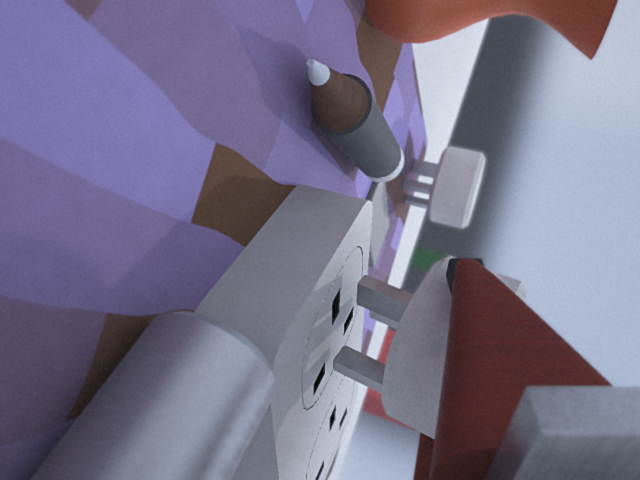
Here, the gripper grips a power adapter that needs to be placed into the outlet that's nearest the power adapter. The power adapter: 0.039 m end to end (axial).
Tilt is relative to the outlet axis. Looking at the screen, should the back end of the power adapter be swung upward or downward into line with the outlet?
upward
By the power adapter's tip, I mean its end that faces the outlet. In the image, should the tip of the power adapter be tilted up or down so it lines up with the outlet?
down
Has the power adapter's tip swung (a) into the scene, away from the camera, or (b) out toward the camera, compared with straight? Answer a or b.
a
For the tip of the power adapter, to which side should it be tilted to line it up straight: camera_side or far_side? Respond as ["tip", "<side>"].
["tip", "camera_side"]
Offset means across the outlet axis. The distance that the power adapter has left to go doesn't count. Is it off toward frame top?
Yes
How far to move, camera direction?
5.3 mm toward the camera.
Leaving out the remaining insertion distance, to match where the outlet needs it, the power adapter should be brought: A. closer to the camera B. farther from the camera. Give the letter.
A
